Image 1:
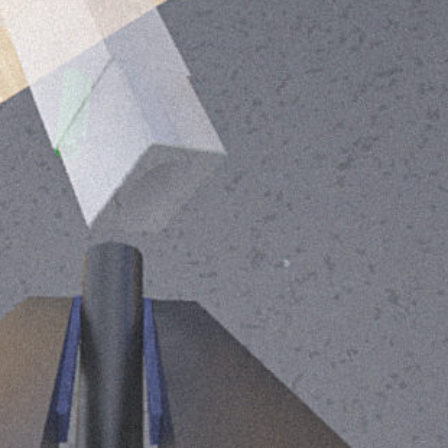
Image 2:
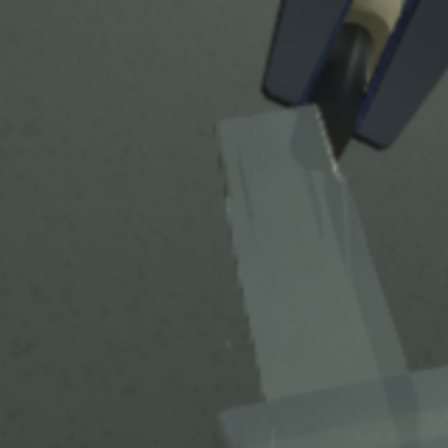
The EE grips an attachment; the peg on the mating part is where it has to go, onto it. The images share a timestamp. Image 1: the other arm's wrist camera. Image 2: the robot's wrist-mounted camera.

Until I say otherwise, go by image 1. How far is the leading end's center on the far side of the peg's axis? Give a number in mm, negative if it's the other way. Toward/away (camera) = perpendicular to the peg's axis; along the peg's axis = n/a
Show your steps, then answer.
Image 1: leading end at (156, 192), peg at (113, 267)
Image 2: leading end at (271, 164), peg at (322, 137)
Let g be the gap along the axis, d the offset away from image 1's camera, and s the offset to the right in image 1
s ≈ 6.9 mm
In image 1 it looks 12.5 mm out along the axis: 0.86 g - 0.52 d + 0.02 s = 12.5
In image 2 it looks 6.0 mm out along the axis: 0.52 g + 0.82 d - 0.24 s = 6.0
Solving: g = 14.5 mm, d = 0.2 mm
So: 0.2
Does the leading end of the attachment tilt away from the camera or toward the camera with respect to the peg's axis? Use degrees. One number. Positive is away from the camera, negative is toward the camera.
1
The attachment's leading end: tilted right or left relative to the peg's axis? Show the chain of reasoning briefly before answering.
Leading end at (156, 192)
30 mm back along its center line: (100, 67)
If it were straight, that would be at (154, 63)
The difference has a component of 53.8 px left
At about 5.41 px/mm, that's 53.8 / 5.41 = 9.9 mm
Its rear end leans asin(9.9 / 30) = 19° that way, so its leading end points right
So: Right
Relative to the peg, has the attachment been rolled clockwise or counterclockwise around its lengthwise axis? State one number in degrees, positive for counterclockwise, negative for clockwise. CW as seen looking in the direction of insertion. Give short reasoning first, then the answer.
Across its leading end, its midline runs from (125, 232) to (192, 148)
Matched to the peg, that would run from (152, 228) to (161, 150)
So it's rolled about 29° counterclockwise
So: 29
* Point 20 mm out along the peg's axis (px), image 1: (115, 166)
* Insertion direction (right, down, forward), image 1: [-0.01, 0.86, -0.51]
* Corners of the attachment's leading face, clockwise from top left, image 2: (211, 121), (318, 102), (325, 204), (228, 222)
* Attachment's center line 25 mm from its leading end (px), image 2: (299, 273)
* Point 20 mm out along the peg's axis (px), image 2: (306, 201)
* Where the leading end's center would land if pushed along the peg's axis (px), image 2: (285, 119)
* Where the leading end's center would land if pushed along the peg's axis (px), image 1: (158, 268)
